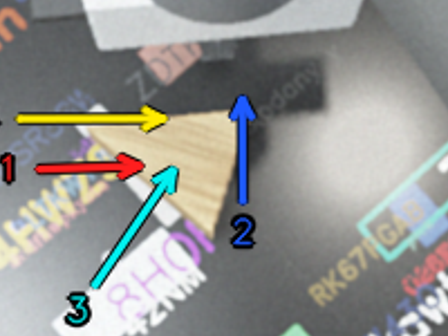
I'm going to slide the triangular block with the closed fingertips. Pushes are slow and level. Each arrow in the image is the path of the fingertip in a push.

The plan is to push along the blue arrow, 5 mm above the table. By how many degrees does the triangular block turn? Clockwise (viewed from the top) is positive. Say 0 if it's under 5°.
-15
